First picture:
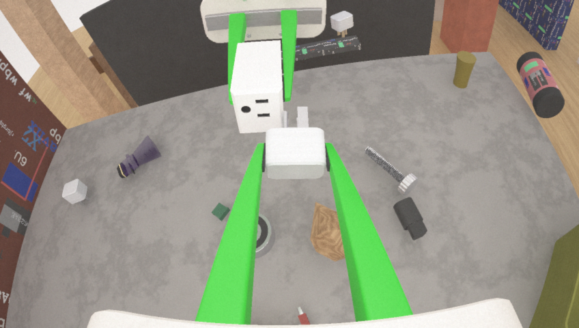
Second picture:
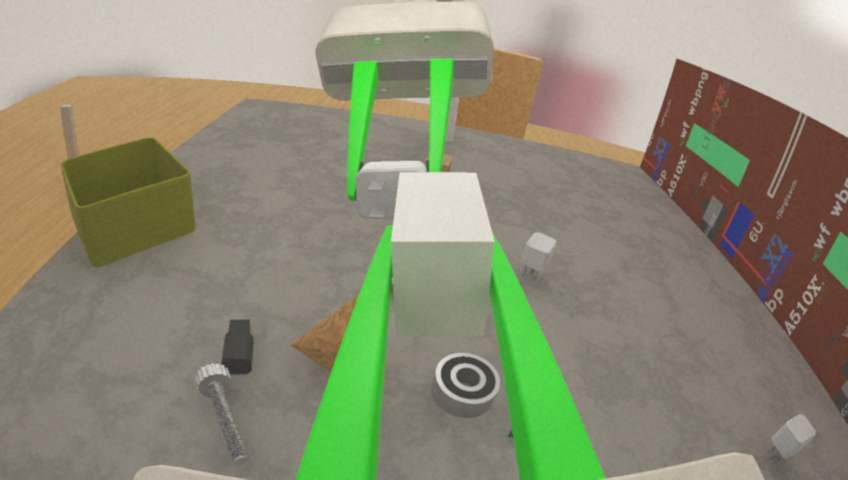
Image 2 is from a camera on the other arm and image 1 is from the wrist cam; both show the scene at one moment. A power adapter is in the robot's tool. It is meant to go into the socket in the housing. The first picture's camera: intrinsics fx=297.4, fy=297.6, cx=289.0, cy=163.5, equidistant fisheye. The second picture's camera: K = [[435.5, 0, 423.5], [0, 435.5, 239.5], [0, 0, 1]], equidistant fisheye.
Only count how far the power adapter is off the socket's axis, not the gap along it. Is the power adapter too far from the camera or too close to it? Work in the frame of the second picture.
Too far from the camera, by 3.2 mm.
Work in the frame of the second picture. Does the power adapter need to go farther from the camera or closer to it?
Closer to the camera, by 3.2 mm.
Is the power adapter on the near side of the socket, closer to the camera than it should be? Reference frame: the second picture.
No
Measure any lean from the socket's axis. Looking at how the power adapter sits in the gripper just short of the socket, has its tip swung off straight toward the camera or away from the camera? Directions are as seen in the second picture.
Its tip has swung 12° toward the camera.
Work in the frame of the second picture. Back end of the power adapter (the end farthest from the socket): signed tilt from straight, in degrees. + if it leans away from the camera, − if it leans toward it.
12°
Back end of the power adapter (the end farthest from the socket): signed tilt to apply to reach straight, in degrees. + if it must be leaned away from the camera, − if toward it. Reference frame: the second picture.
-12°
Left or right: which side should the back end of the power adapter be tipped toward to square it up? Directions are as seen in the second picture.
Left
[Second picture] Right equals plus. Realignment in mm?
25.0 mm
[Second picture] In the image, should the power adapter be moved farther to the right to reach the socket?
Yes
